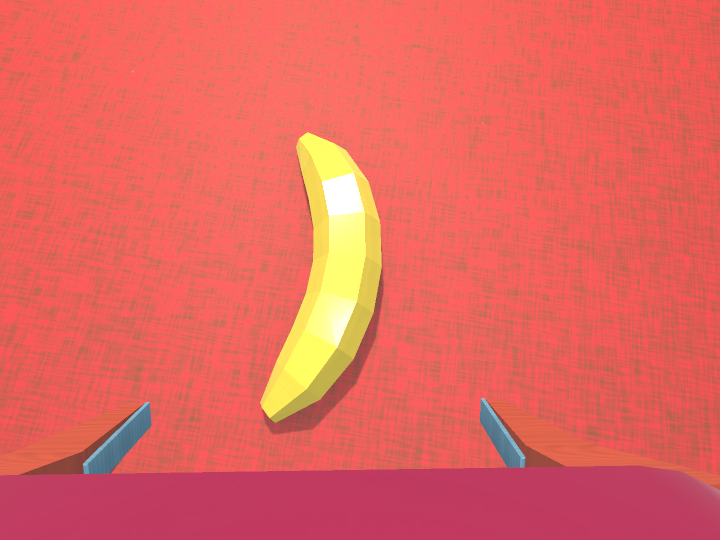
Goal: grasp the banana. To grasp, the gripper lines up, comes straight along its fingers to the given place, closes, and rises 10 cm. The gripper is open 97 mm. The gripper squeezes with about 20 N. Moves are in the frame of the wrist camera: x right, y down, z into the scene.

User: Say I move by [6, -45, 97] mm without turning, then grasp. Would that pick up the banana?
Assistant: Yes
